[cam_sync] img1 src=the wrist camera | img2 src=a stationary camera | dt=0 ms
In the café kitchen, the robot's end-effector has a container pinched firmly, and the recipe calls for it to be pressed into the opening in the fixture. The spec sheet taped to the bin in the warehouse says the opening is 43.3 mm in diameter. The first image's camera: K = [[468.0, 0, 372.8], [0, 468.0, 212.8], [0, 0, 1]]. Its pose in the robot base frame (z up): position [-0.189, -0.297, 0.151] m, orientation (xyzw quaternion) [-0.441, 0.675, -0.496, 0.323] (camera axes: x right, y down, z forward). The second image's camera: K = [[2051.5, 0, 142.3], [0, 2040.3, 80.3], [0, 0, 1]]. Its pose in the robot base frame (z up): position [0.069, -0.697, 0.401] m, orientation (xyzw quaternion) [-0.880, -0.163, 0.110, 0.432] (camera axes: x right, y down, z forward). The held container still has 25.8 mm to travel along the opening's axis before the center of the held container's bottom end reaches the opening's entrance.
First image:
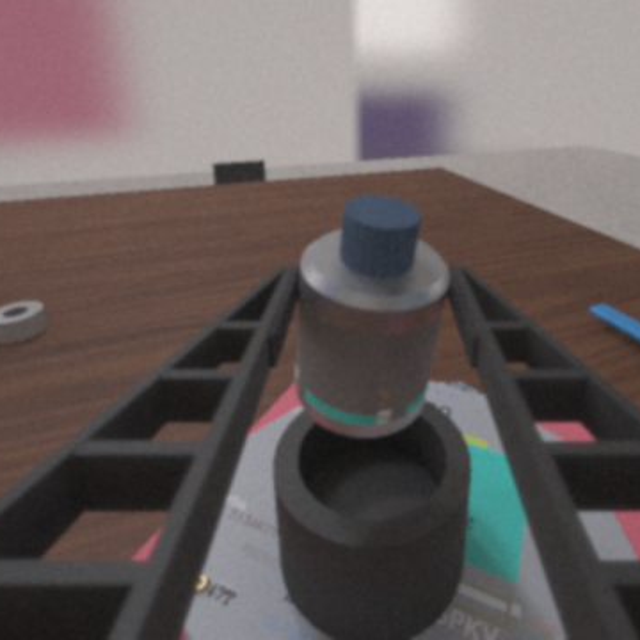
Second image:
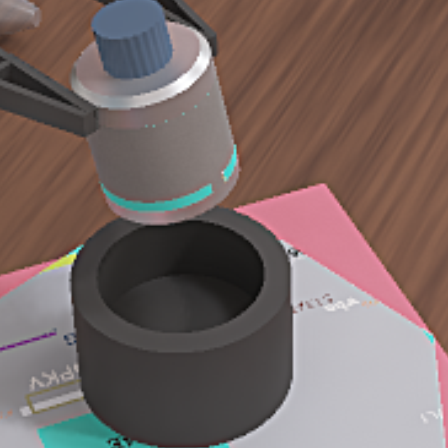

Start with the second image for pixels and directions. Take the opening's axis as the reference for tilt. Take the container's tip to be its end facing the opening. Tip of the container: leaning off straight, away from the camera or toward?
Toward
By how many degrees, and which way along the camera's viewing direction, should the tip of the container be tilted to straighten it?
2° away from the camera
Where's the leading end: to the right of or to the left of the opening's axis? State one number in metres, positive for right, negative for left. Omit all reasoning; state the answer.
-0.0005
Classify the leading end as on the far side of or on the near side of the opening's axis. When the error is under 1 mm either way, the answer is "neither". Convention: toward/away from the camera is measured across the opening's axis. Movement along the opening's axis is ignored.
far side
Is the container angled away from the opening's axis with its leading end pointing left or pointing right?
right
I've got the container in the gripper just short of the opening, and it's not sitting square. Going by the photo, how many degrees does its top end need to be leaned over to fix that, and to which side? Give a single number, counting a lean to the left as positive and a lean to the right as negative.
-10°
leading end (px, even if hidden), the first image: x=360, y=386
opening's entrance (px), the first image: x=372, y=451
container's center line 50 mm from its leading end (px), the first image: x=381, y=219
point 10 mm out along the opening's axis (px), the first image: x=372, y=423
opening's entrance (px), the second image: x=180, y=274
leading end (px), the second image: x=173, y=184
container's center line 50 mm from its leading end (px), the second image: x=128, y=24
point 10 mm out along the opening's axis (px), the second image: x=178, y=245
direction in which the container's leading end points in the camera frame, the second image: [0.22, 0.79, 0.57]
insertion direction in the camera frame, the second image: [0.05, 0.80, 0.60]
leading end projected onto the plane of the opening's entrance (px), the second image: x=177, y=260
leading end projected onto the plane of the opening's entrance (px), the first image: x=361, y=463
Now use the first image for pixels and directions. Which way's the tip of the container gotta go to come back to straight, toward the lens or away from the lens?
Toward
